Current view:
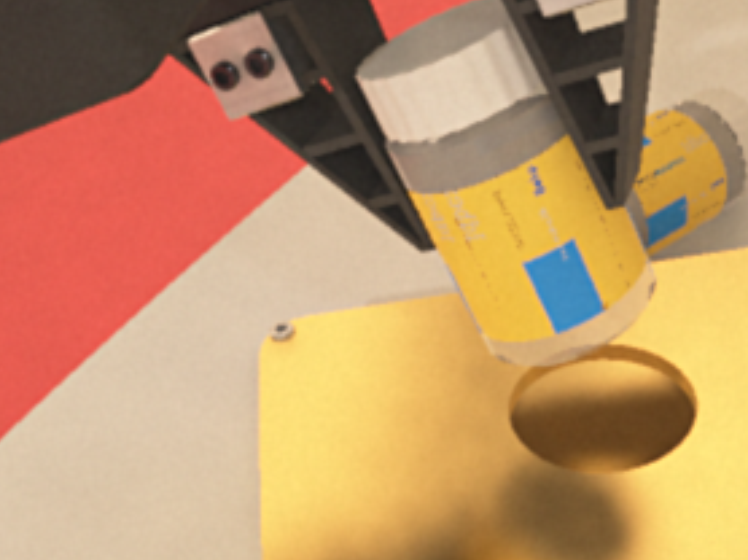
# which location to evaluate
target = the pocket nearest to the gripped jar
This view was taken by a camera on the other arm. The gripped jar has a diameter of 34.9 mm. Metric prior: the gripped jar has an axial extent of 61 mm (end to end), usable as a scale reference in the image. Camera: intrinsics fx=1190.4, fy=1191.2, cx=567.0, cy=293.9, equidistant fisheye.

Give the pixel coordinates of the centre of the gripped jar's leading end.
(574, 316)
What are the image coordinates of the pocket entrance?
(602, 404)
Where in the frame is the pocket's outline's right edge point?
(697, 401)
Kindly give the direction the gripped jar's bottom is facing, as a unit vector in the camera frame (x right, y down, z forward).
[0.38, 0.81, 0.46]
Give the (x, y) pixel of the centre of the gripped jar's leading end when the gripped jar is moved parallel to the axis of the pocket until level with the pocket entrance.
(579, 422)
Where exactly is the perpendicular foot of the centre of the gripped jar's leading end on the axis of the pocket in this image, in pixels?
(599, 298)
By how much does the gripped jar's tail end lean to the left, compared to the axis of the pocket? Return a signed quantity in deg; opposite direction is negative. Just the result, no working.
20
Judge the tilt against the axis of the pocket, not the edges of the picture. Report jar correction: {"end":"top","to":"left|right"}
{"end":"top","to":"right"}
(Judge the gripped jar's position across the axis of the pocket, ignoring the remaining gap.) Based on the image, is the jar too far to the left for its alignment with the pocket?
Yes
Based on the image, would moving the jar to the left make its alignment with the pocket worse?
Yes
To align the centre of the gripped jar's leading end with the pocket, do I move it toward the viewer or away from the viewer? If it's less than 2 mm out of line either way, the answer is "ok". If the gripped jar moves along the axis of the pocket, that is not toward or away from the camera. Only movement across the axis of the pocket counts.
away
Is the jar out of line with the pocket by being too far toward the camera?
Yes
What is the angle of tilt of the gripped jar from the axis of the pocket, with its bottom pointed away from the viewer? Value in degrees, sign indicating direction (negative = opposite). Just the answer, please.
-8
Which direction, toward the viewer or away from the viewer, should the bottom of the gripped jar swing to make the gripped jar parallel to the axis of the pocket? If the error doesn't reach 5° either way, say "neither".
away
